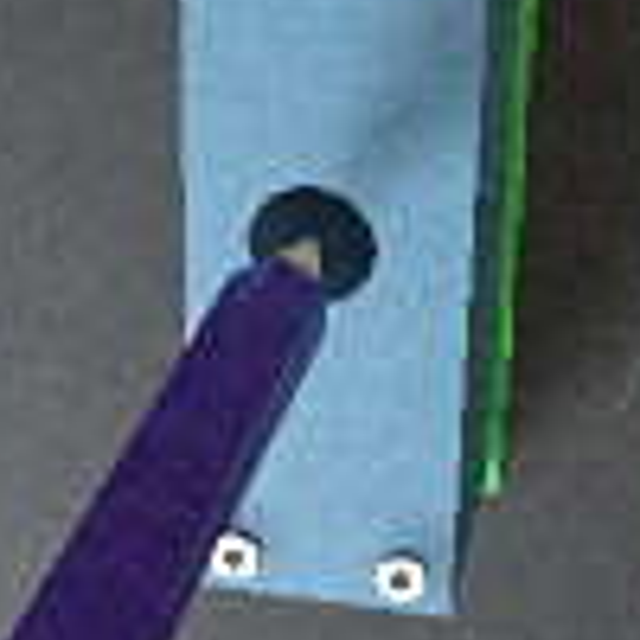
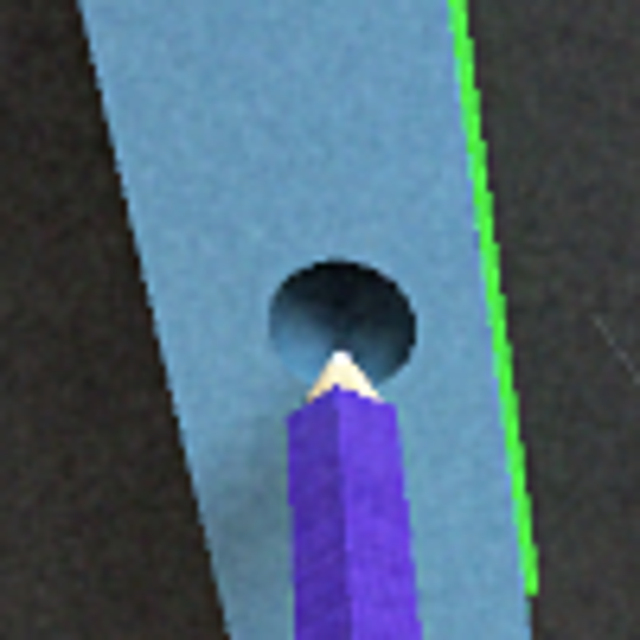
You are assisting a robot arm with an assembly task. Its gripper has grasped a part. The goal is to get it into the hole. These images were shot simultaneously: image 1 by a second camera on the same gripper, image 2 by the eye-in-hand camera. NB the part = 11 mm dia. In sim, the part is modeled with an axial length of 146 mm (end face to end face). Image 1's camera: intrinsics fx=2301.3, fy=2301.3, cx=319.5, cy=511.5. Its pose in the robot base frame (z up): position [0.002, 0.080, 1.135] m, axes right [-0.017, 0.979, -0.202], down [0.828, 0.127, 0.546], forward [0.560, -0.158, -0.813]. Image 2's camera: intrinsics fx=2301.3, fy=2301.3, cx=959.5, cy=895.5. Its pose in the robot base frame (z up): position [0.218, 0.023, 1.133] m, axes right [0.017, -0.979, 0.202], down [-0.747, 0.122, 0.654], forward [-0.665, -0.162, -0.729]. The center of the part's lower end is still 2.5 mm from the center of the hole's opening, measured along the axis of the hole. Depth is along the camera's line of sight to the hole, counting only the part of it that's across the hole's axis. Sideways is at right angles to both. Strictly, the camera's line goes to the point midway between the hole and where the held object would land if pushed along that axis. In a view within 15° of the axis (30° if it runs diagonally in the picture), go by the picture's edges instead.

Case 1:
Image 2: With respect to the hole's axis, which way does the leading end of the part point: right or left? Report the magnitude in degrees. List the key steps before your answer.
Leading end at (339, 356)
30 mm back along its center line: (353, 537)
If it were straight, that would be at (341, 526)
The difference has a component of 11.1 px right
At about 12.17 px/mm, that's 11.1 / 12.17 = 0.9 mm
Its rear end leans asin(0.9 / 30) = 2° that way, so its leading end points left
So: Left, 2°

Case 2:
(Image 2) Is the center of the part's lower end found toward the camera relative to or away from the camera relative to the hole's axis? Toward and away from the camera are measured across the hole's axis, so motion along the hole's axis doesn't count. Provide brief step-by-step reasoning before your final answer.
Image 2: leading end at (339, 356), hole at (342, 327)
Image 1: leading end at (311, 244), hole at (311, 246)
Let g be the gap along the axis, d the offset away from image 2's camera, and s the offset to the right in image 2
s ≈ -0.3 mm
In image 2 it looks 2.6 mm out along the axis: 0.46 g + 0.89 d = 2.6
In image 1 it looks -0.2 mm out along the axis: 0.49 g - 0.85 d + 0.19 s = -0.2
Solving: g = 2.5 mm, d = 1.6 mm
So: Away

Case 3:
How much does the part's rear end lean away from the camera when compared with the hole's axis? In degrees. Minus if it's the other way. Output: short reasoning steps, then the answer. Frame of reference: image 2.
If it were straight, the part would be seen about 28° from end-on
It's seen about 30° from end-on
Its rear end leans 30 - 28 = 2° away from the camera, so its leading end points toward the camera
So: 2

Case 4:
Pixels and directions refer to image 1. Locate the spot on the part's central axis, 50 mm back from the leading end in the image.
(176, 489)

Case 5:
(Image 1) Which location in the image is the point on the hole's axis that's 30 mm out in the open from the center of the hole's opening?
(245, 392)

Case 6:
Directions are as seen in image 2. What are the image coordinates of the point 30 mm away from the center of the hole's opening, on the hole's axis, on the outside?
(344, 494)

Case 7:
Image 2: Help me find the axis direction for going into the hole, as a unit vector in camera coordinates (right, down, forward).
[-0.20, -0.65, 0.73]

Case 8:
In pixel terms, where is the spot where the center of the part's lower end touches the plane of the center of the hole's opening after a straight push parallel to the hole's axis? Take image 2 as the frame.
(339, 343)

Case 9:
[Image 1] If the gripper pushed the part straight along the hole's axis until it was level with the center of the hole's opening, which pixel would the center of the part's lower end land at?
(316, 233)

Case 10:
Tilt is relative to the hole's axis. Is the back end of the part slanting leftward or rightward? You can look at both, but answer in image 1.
It slants leftward.

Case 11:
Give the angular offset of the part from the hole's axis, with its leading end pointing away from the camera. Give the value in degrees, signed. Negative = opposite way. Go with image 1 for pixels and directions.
2

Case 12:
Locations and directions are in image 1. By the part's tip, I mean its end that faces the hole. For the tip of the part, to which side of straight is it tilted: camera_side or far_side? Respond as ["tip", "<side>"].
["tip", "far_side"]
